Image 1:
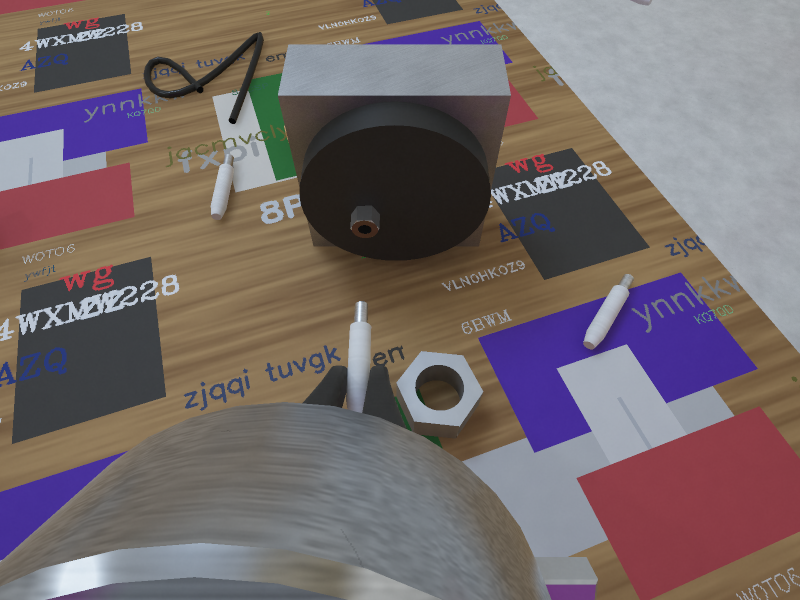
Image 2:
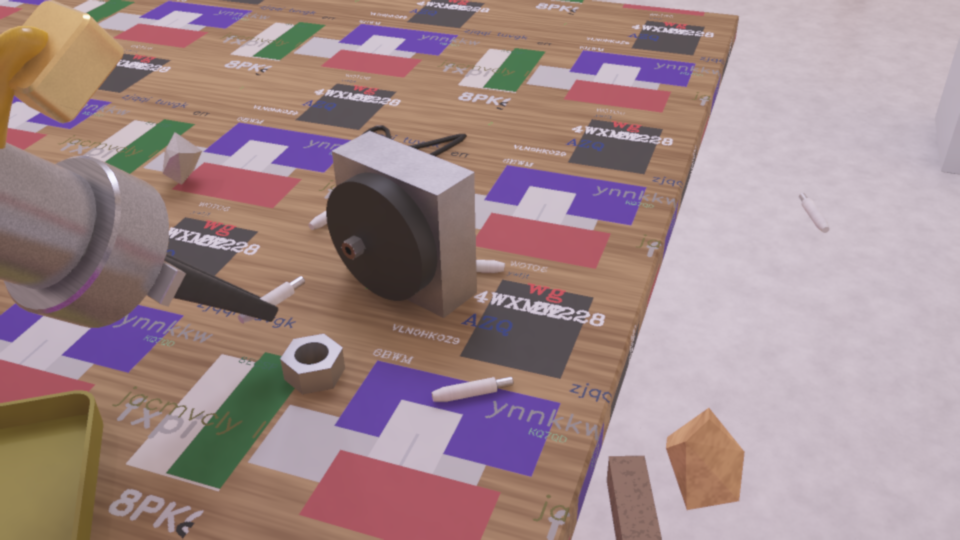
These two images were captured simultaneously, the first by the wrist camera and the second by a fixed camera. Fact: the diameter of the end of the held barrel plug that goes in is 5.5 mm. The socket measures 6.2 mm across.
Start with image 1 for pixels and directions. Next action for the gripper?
It's lined up and straight, so guide it straight in.
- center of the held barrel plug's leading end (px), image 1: (361, 303)
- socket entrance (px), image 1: (364, 229)
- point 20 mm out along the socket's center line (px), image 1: (363, 265)
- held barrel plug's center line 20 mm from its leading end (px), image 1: (359, 347)
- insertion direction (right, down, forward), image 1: [0.00, -0.85, 0.53]
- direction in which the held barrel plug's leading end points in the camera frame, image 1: [-0.01, -0.85, 0.53]
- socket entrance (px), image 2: (348, 250)
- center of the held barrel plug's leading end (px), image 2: (302, 279)
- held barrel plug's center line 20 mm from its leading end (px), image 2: (278, 295)
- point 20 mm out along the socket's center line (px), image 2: (325, 264)
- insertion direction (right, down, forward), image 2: [0.63, -0.46, 0.62]
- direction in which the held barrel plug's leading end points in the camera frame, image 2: [0.62, -0.47, 0.62]
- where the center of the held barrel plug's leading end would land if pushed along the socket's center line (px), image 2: (348, 251)
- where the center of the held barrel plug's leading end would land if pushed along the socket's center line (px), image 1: (365, 229)
